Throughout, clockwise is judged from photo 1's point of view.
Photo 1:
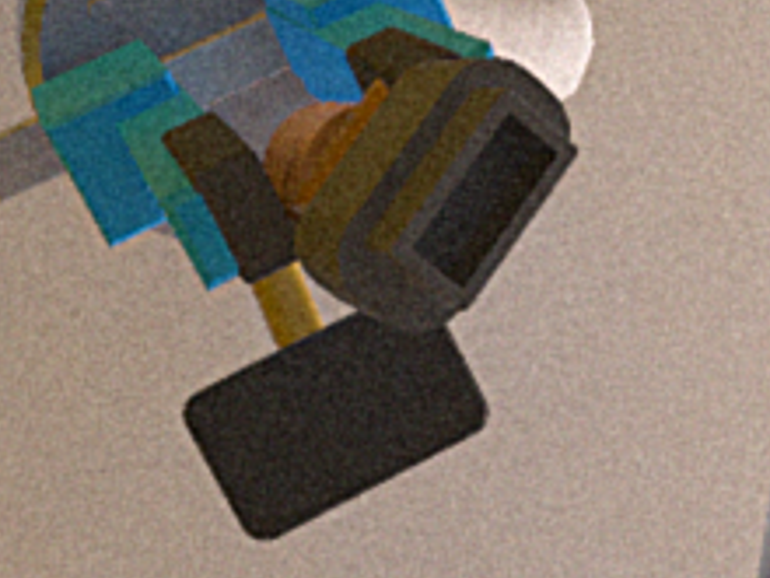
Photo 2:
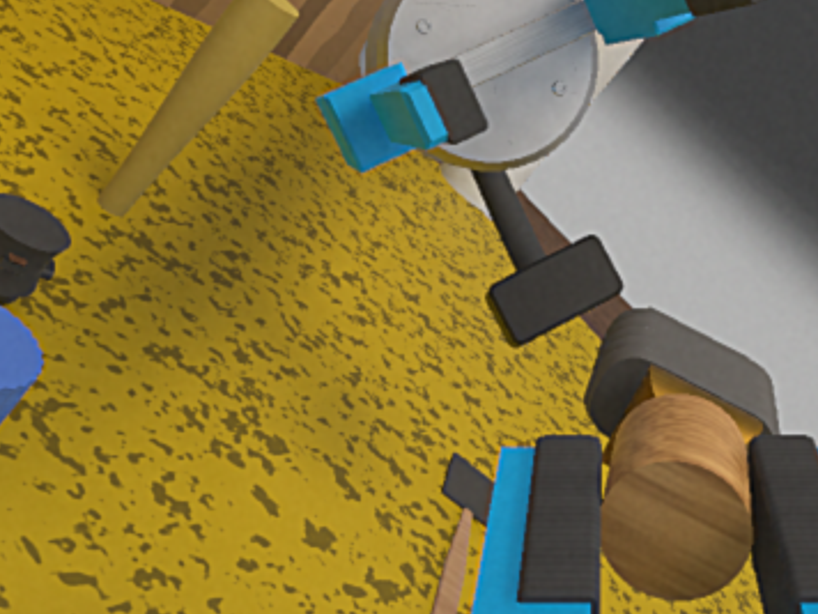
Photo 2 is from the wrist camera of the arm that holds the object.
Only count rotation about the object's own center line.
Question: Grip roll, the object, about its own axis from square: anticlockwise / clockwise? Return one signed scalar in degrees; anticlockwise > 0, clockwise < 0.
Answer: 27
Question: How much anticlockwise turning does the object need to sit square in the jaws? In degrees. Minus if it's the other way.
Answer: -27
